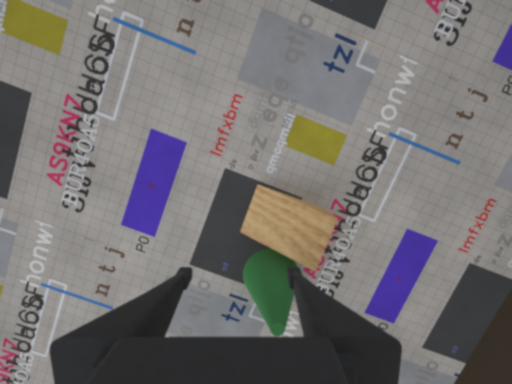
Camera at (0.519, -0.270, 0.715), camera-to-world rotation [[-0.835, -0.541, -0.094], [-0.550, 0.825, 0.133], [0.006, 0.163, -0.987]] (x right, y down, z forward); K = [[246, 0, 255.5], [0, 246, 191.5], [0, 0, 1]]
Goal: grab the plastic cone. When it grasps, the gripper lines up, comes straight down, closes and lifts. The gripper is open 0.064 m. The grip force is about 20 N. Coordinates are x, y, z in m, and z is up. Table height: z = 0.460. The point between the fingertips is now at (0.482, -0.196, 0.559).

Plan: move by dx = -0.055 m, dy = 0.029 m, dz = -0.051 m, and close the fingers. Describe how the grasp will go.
It's held firmly, and lifts cleanly.
